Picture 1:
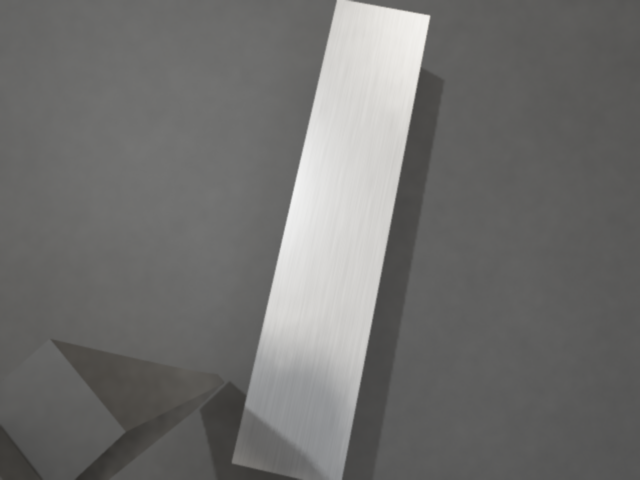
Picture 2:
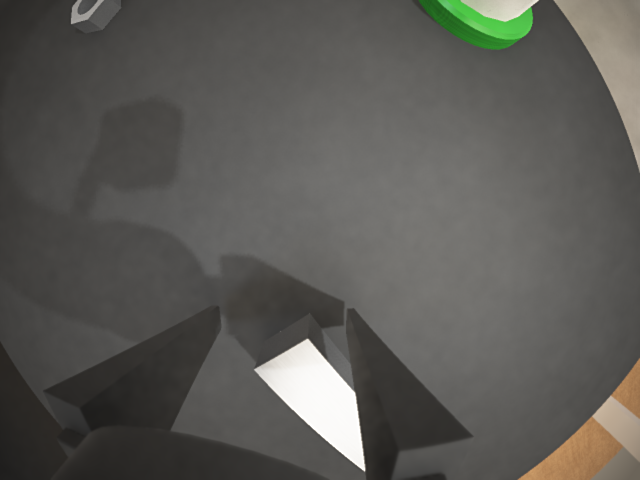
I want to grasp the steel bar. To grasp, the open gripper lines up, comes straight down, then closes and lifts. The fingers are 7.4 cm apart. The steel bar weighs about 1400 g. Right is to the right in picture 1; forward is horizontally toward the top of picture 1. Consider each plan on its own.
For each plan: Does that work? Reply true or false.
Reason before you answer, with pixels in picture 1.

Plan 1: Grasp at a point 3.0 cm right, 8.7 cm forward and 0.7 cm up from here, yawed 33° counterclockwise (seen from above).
Open fingertips: (263, 212) and (452, 258)
Their height above the table: 1.4 cm
Way in: clear.
The fingers overlap it by 1.7 cm from their tips.
Width at the pads: 3.4 cm
Once gripped, the pads press on it head-on.
Weight: about 1400 g
Center of mass: (337, 230), 0.1 cm horizontally from the middle of where it's gripped
The pads can hold that.
Answer: true

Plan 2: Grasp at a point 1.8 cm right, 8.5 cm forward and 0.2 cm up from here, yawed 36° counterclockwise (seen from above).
Open fingertips: (232, 224) and (417, 260)
Their height above the table: 0.9 cm
Way in: clear.
The fingers overlap it by 2.3 cm from their tips.
Width at the pads: 3.4 cm
Once gripped, the pads press on it head-on.
Weight: about 1400 g
Center of mass: (337, 230), 0.4 cm horizontally from the middle of where it's gripped
The pads can hold that.
Answer: true
